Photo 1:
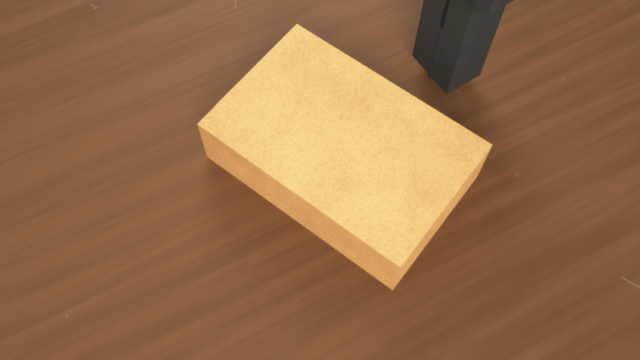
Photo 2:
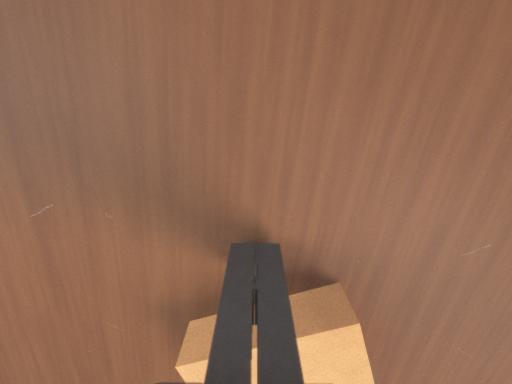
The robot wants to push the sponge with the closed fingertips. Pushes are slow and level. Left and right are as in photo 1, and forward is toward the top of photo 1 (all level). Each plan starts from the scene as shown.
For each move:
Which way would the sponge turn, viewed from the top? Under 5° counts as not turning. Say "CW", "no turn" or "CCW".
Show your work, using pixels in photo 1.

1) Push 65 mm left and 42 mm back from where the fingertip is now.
Center of mass: (342, 151)
Path: (445, 67) to (302, 148)
Looking along the push, its line passes 15 mm right of the center of mass.
Pushing on the right turns it counterclockwise.
Answer: CCW

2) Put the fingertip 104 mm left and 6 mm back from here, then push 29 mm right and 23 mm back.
Center of mass: (342, 151)
Path: (217, 78) to (280, 120)
The line of the push goes through the center of mass.
That leaves almost no lever to turn it.
Answer: no turn
